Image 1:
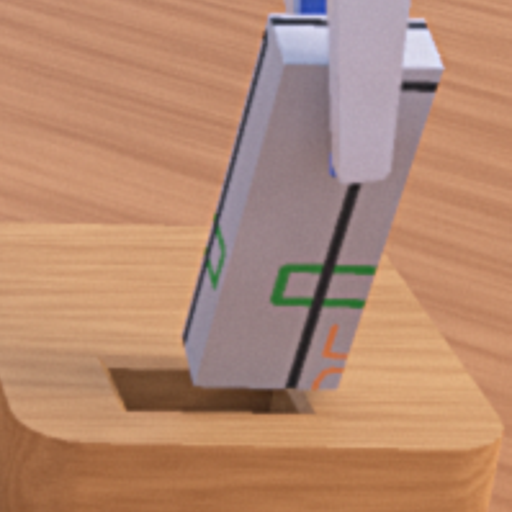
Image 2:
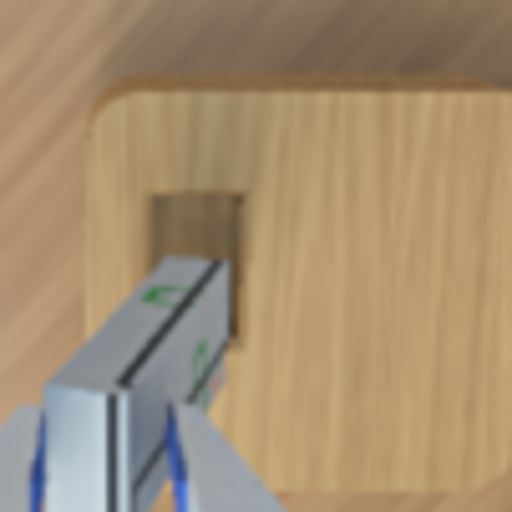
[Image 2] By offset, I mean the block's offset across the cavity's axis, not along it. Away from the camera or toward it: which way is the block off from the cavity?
away
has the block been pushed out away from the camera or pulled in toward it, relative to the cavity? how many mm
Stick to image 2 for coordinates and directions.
pushed out away from the camera, 7.7 mm
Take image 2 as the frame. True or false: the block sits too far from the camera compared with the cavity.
True
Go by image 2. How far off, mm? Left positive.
1.9 mm
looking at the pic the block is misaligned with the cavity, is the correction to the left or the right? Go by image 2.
to the right
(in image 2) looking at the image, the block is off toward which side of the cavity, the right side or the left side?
the left side
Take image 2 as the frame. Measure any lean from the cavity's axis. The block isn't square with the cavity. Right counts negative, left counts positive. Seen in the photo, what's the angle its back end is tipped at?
17.1°
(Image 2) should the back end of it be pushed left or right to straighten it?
right
